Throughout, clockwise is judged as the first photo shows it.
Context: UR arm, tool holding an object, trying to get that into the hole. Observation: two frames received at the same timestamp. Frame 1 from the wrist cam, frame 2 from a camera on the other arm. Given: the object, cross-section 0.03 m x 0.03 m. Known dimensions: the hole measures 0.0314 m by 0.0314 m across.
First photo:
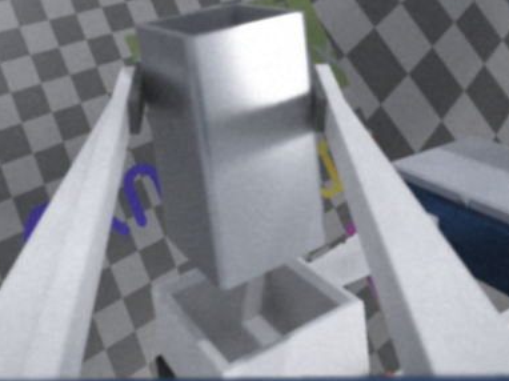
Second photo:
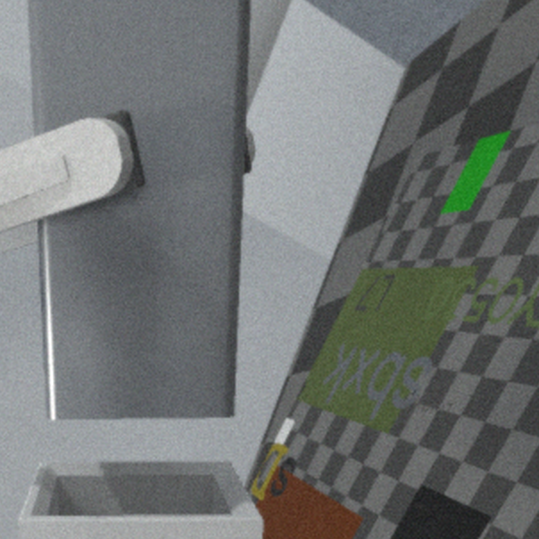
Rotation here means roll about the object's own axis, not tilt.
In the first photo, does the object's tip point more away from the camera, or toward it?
Away

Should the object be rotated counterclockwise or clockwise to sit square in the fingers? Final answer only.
Clockwise

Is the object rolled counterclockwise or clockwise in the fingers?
Counterclockwise
